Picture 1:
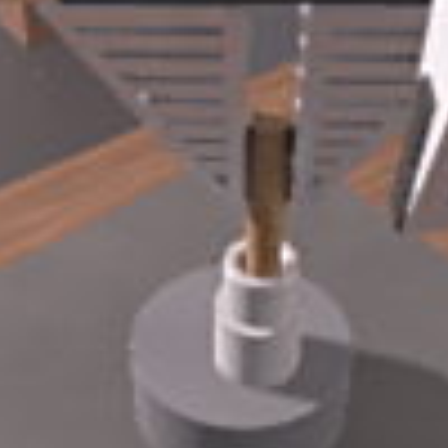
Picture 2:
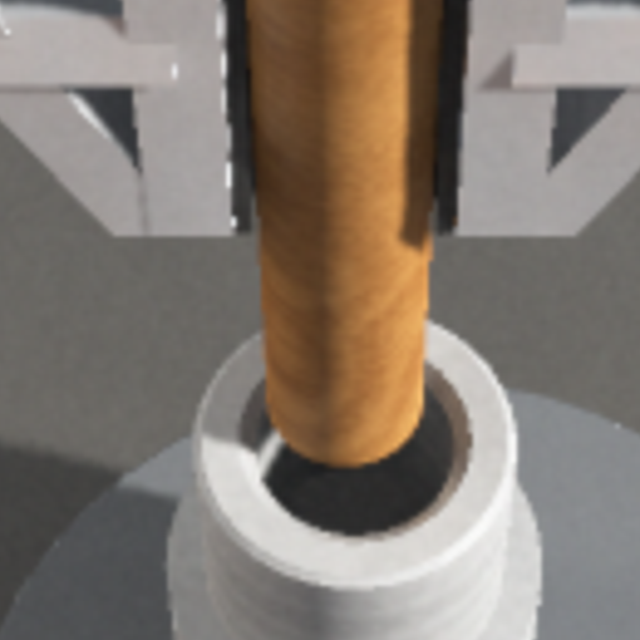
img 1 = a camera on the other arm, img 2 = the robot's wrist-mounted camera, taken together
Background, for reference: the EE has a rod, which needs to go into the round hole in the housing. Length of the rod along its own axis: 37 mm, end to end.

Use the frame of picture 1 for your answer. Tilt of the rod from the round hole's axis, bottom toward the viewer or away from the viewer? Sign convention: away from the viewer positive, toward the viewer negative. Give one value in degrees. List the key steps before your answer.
If it were straight, the rod would be seen about 46° from end-on
It's seen about 46° from end-on
Its upper end leans 46 - 46 = 0°
=> 0
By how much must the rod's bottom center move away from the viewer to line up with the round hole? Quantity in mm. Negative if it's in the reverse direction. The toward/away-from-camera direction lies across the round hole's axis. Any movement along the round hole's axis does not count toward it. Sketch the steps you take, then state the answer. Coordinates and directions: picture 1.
Picture 1: bottom at x=263, y=267, round hole at x=261, y=260
Picture 2: bottom at x=344, y=397, round hole at x=354, y=438
Let g be the gap along the axis, d the offset away from picture 1's camera, and s the offset to the right in picture 1
s ≈ 0.5 mm
In picture 1 it looks -1.4 mm out along the axis: 0.72 g + 0.69 d = -1.4
In picture 2 it looks 2.0 mm out along the axis: 0.49 g - 0.87 d + 0.01 s = 2.0
Solving: g = 0.2 mm, d = -2.2 mm
=> 2.2
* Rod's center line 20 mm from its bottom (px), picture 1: x=267, y=193
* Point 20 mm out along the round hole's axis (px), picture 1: x=264, y=186
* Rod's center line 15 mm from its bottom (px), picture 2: x=344, y=222
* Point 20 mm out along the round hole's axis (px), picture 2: x=356, y=201
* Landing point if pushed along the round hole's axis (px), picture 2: x=344, y=398
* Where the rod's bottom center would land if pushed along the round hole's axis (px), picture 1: x=263, y=267
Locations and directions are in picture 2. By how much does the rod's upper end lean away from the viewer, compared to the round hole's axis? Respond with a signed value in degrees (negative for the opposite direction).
0
